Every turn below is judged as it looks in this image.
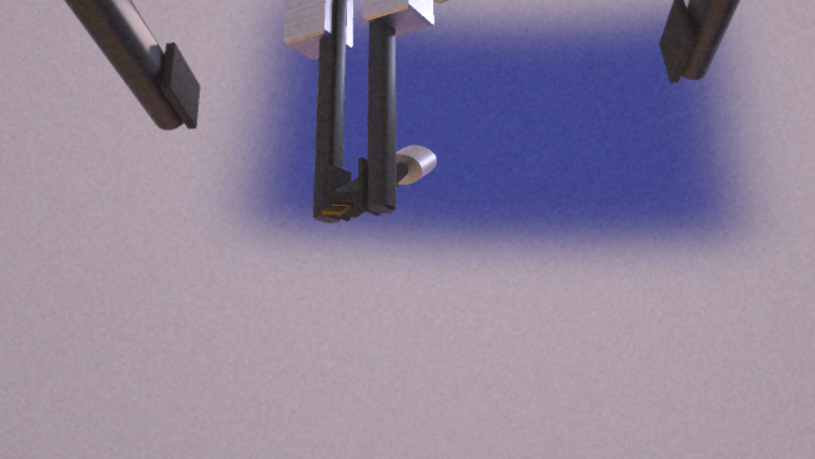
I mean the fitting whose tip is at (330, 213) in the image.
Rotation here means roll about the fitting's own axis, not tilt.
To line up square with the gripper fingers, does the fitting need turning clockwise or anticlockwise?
anticlockwise
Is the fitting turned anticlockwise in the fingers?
no
